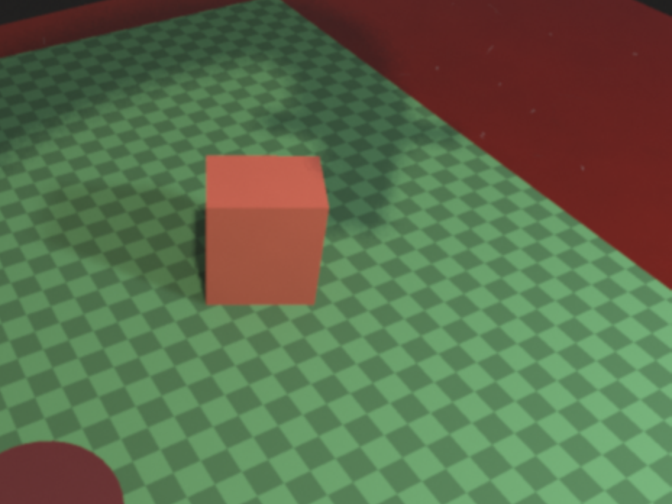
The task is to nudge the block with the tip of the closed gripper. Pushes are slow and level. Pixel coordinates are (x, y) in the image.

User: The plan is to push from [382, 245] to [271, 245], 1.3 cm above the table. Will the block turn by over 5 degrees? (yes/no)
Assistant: yes

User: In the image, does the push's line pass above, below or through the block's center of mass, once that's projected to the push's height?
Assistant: Above it

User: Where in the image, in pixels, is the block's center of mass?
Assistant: [261, 232]

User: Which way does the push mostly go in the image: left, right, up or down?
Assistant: left
